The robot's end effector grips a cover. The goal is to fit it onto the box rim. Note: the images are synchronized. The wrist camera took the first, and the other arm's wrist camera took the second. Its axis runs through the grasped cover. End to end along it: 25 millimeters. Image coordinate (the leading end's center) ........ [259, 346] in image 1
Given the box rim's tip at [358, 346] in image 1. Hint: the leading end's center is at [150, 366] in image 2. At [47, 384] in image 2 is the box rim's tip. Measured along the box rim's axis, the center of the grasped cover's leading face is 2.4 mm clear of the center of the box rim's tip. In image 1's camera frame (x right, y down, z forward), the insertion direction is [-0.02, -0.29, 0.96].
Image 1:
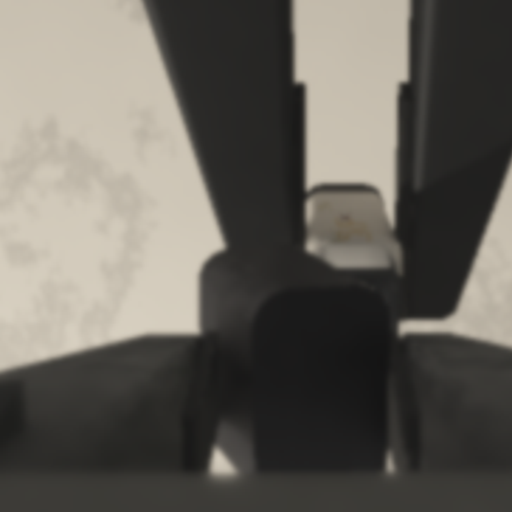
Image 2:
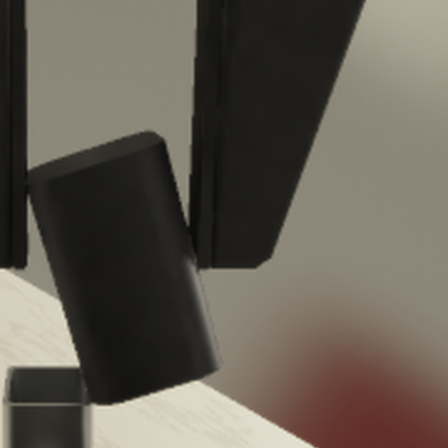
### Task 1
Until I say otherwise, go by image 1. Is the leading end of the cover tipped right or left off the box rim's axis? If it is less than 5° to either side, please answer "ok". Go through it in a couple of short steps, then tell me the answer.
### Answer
Leading end at [259, 346]
20 mm back along its center line: [308, 389]
If it were straight, that would be at [254, 392]
The difference has a component of 53.9 px right
At about 9.09 px/mm, that's 53.9 / 9.09 = 5.9 mm
Its tail end leans asin(5.9 / 20) = 17° that way, so its leading end points left
So: left

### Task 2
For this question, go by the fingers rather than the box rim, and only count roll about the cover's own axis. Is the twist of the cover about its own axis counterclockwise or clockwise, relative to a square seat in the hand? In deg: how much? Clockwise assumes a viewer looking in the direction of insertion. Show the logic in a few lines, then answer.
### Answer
Across its leading end, its midline runs from [258, 245] to [260, 442]
Square in the fingers, that would run from [258, 245] to [260, 442]
So it's rolled about 0°
So: 0°

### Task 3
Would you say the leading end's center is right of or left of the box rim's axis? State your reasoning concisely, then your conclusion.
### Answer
Leading end at [259, 346], box rim at [358, 346]
Gap along the axis ≈ 2.4 mm
Pushed straight on, it lands at [260, 341]
Its miss has a component of 97.6 px left
Scale that way ≈ 7.97 px/mm
Offset = 97.6 / 7.97 = 12.2 mm
So: left

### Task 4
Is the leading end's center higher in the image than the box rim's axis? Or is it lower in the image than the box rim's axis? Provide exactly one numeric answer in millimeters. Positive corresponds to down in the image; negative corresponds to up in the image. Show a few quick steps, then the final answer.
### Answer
Leading end at [259, 346], box rim at [358, 346]
Gap along the axis ≈ 2.4 mm
Pushed straight on, it lands at [260, 341]
Its miss has a component of 5.2 px up in the image
Scale that way ≈ 7.72 px/mm
Offset = 5.2 / 7.72 = 0.7 mm
So: -0.7
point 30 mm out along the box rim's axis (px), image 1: [369, 419]
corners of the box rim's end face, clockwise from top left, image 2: [7, 365], [88, 365], [94, 406], [1, 406]
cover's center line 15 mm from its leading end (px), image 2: [115, 243]
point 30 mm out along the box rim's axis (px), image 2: [47, 119]
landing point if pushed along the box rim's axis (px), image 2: [150, 385]
